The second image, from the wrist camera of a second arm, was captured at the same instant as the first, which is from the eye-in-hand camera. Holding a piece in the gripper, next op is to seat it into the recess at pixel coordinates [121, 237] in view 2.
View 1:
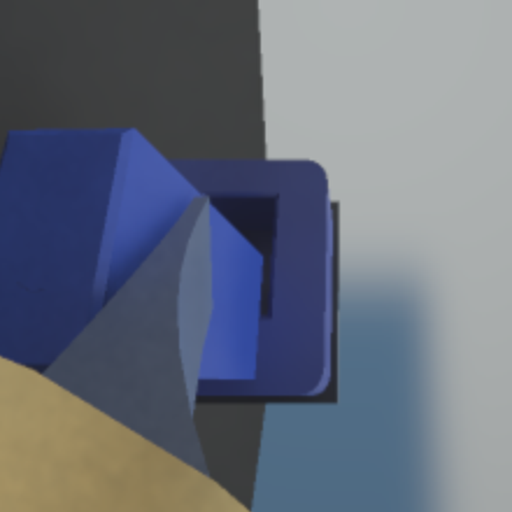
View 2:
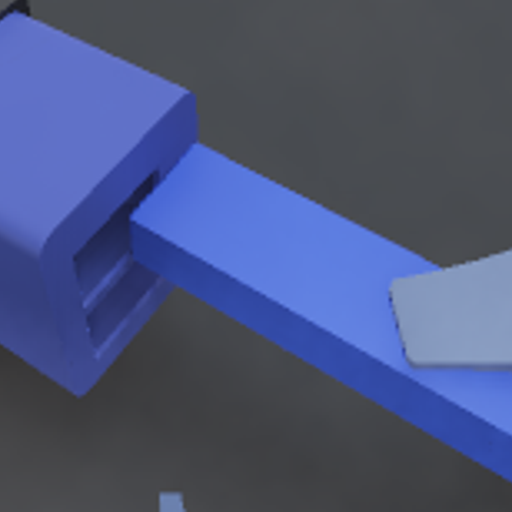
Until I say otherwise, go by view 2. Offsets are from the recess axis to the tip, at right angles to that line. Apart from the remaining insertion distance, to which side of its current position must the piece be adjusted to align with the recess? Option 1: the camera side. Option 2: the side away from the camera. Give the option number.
1
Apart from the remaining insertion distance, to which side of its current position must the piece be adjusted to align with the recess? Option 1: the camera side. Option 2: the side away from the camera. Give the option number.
1
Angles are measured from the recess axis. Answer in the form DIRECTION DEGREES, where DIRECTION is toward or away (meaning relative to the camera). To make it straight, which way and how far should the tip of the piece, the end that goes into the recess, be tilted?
away 3
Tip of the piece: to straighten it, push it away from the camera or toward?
Away
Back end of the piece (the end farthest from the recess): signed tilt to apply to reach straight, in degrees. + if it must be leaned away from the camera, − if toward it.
-3°
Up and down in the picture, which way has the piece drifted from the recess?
Up
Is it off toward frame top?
Yes
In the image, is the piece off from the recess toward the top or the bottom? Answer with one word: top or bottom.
top
